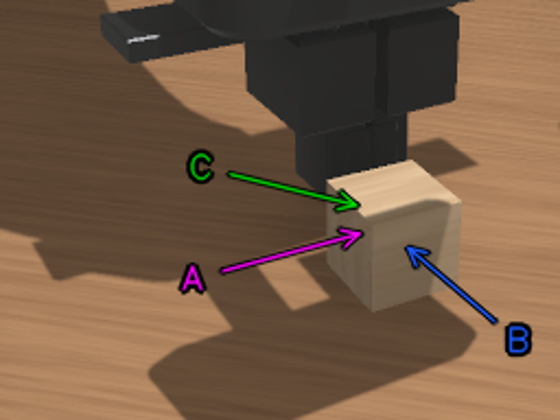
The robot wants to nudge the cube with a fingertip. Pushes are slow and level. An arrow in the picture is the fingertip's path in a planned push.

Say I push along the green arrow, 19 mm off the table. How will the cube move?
It slides, and turns counterclockwise by about 10° (seen from above).
